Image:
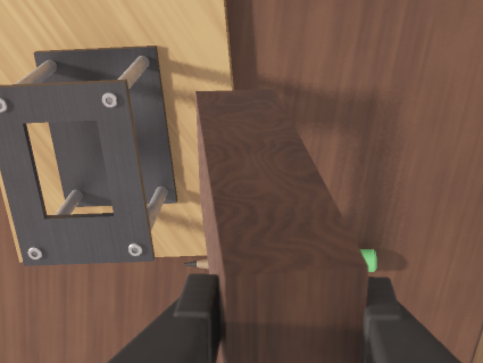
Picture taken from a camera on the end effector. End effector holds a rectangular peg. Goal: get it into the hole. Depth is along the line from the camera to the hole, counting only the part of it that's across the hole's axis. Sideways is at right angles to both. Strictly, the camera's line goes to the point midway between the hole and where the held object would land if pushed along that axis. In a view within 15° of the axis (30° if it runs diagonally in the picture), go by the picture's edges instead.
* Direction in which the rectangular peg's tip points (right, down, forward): [-0.17, -0.42, 0.89]
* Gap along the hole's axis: 10.2 mm
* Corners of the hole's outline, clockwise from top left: (22, 123), (96, 120), (113, 216), (44, 218)

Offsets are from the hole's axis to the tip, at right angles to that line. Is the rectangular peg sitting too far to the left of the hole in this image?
No

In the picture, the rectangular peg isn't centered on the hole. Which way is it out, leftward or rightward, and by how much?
Rightward, 42.1 mm
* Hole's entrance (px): (69, 171)
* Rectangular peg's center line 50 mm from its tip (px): (256, 213)
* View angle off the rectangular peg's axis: 21°
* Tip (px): (236, 143)

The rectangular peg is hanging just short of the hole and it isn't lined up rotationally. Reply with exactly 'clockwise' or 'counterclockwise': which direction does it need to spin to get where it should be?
counterclockwise
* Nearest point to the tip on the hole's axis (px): (59, 183)

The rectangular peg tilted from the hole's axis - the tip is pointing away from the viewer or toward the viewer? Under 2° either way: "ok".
Away

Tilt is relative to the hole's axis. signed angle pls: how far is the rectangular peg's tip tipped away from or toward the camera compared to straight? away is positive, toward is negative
+6°
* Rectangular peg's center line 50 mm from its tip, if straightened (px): (217, 215)

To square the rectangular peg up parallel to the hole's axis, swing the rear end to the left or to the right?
Left

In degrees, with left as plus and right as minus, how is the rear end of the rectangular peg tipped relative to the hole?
-9°

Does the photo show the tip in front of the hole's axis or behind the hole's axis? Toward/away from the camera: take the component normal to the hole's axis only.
In front

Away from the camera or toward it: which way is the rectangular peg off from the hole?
toward
